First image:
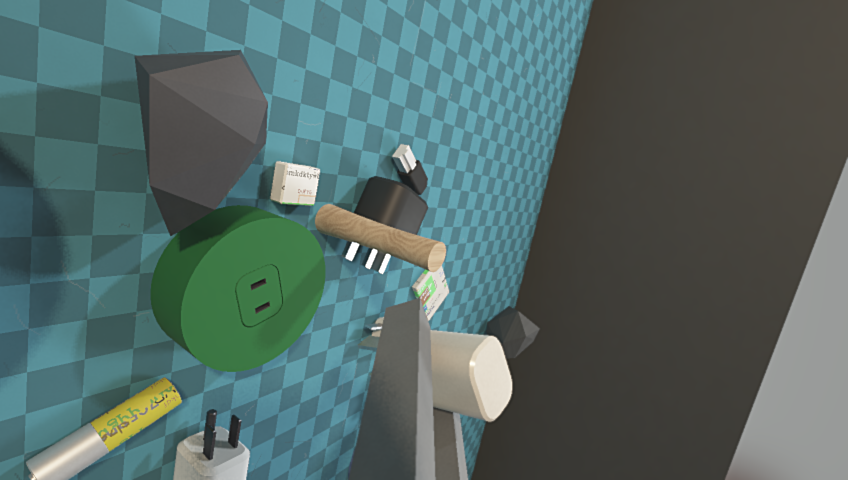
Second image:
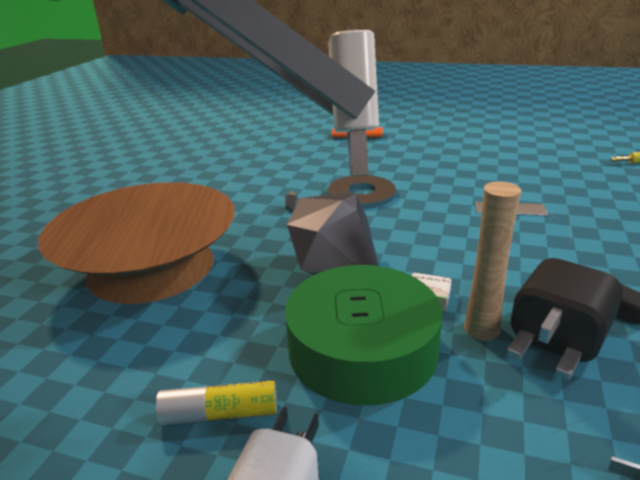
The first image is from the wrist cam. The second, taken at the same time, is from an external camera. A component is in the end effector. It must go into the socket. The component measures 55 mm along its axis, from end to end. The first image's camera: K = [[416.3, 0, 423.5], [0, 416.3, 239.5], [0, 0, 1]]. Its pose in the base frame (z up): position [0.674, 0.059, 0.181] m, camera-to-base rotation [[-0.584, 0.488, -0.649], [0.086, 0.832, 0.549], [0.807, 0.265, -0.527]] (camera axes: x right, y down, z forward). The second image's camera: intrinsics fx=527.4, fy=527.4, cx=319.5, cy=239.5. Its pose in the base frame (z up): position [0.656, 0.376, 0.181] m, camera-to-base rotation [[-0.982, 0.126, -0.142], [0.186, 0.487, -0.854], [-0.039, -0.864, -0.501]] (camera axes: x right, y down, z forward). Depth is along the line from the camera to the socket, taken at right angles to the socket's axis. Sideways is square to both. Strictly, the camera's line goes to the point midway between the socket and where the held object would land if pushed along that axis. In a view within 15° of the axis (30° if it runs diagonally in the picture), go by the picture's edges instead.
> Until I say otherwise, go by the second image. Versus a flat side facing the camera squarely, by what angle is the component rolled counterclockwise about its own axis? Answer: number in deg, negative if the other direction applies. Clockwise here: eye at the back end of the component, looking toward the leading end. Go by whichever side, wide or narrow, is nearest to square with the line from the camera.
6
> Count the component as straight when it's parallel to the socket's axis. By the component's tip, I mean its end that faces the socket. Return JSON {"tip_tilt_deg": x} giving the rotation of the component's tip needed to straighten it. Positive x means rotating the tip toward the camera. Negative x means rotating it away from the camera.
{"tip_tilt_deg": -21}
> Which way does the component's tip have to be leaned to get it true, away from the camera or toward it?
Away
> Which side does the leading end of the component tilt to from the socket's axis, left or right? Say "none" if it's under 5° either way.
none
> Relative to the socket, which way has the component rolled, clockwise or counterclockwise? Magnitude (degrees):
counterclockwise, 3°
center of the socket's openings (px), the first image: (260, 295)
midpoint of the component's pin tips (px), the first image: (369, 356)
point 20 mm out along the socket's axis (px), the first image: (288, 311)
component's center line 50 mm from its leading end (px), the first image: (479, 376)
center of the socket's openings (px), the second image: (359, 306)
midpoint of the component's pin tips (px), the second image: (358, 175)
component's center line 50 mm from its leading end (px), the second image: (351, 49)
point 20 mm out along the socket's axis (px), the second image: (358, 271)
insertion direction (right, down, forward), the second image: [0.04, 0.86, 0.50]
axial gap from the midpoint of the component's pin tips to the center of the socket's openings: 67.7 mm
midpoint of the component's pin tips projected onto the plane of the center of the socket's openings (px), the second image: (359, 306)
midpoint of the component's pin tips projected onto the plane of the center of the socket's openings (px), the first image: (260, 295)
